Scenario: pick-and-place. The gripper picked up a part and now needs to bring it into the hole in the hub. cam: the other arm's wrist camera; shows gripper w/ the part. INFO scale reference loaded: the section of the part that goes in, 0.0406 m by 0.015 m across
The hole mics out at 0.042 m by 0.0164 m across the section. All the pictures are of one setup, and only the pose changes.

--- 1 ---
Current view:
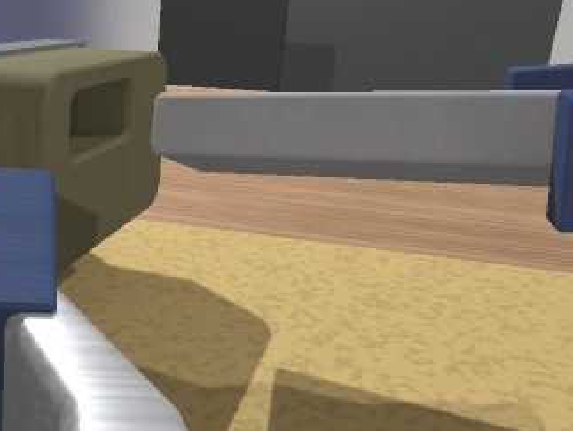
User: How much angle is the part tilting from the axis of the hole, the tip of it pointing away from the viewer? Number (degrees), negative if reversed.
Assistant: 4
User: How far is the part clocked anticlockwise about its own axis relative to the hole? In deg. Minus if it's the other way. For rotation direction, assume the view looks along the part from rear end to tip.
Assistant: -18
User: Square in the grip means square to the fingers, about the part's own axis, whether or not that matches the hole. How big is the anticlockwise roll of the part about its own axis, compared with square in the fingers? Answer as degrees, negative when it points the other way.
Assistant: -18
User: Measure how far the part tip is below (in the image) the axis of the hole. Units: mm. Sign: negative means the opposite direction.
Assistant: 2.7
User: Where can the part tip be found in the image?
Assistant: [178, 135]
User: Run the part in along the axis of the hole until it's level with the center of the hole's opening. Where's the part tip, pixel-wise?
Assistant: [103, 128]

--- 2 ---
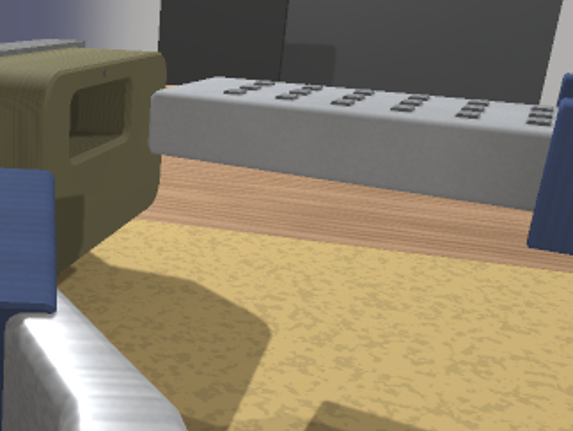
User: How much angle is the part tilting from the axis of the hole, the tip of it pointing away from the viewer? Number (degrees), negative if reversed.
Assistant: 8
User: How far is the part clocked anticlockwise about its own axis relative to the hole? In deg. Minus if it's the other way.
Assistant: 0
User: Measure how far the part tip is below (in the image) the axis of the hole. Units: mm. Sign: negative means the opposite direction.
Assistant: -3.5
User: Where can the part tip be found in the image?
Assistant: [183, 112]
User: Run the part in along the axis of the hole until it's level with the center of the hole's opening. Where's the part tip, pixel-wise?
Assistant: [95, 104]

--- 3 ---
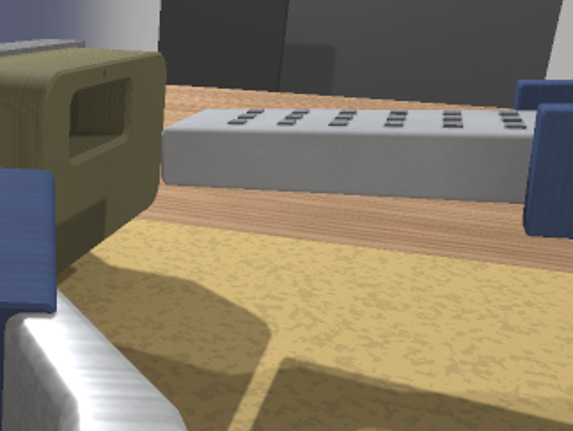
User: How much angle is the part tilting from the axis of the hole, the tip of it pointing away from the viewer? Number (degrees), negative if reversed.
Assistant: 2
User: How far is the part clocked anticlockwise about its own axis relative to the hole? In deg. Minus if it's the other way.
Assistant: 0
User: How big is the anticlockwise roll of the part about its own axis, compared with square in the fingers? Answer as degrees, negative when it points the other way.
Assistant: 0
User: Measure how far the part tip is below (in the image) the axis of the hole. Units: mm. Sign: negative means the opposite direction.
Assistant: 4.8
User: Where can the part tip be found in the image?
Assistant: [184, 144]
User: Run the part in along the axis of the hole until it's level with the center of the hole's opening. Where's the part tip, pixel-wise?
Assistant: [109, 136]

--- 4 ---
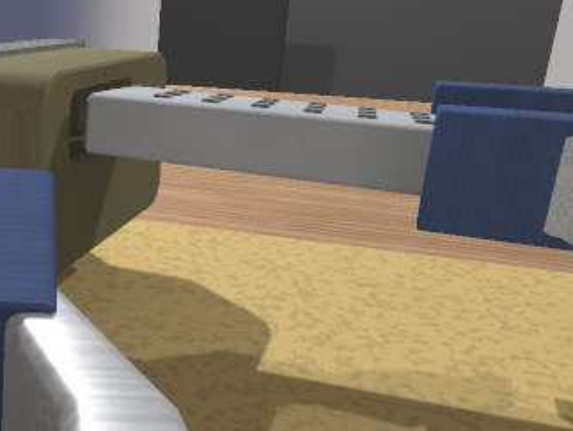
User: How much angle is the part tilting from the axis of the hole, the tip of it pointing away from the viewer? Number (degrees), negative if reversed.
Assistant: -4
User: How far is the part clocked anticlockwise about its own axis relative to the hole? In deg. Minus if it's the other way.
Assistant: -3
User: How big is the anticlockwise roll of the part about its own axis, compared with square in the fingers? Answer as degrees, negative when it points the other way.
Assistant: -3
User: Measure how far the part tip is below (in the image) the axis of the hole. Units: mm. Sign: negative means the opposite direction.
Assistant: -0.7
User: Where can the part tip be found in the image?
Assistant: [109, 116]
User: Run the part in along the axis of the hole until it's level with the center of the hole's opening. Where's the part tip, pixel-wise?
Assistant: [100, 115]

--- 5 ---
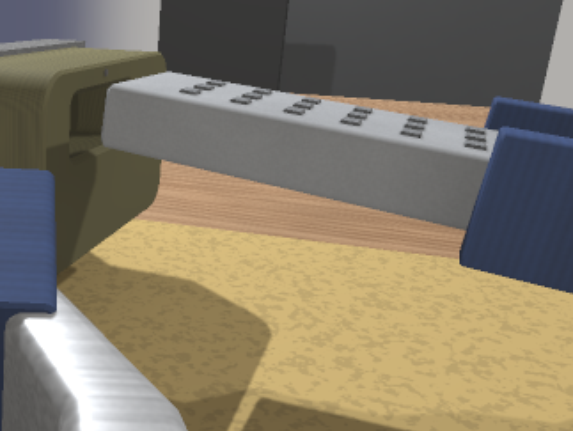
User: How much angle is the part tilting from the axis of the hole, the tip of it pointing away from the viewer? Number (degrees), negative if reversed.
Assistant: 2
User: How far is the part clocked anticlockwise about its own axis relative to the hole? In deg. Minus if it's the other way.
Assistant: 0
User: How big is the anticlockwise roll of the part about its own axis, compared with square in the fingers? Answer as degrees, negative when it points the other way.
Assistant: 0
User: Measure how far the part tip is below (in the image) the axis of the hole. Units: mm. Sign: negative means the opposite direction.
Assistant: -4.0
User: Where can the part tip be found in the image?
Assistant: [135, 105]
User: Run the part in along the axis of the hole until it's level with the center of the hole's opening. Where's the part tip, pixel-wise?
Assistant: [88, 101]
